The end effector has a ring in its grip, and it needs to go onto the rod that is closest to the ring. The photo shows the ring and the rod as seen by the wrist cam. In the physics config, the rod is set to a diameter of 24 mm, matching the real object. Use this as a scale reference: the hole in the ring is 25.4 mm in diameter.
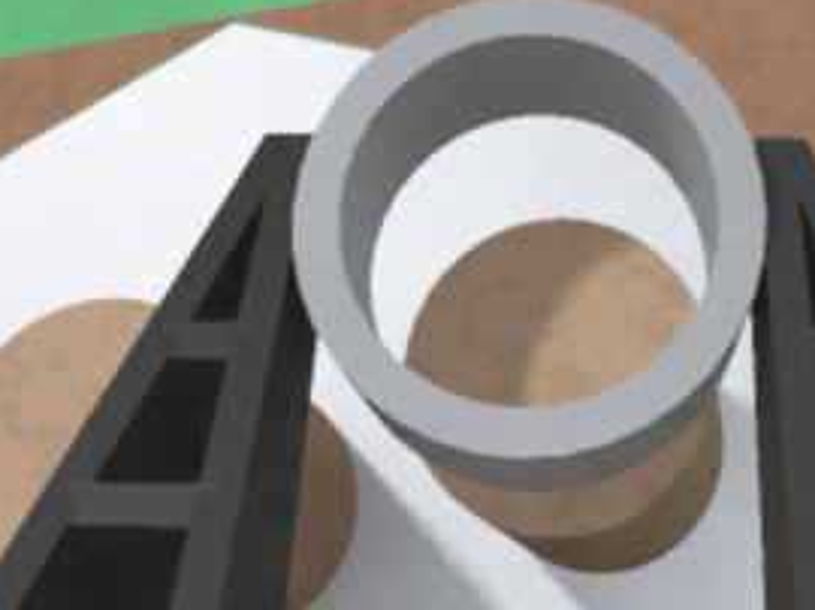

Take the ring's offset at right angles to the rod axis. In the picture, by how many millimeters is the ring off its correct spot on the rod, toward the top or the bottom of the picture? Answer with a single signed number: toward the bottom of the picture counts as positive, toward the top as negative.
-6.4 mm
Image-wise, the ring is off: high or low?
High
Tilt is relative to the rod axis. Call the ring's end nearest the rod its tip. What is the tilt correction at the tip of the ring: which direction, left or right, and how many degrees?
Right, 4.6°
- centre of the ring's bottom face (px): (538, 275)
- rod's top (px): (557, 371)
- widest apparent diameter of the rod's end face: 321 px
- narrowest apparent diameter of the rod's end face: 308 px
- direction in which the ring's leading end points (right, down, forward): [0.01, 0.43, 0.90]
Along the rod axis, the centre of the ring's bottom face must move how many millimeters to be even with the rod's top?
Can't tell exactly from nearly end-on: about 0 to 7 mm. A side view would help.
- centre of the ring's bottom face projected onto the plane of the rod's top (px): (545, 288)
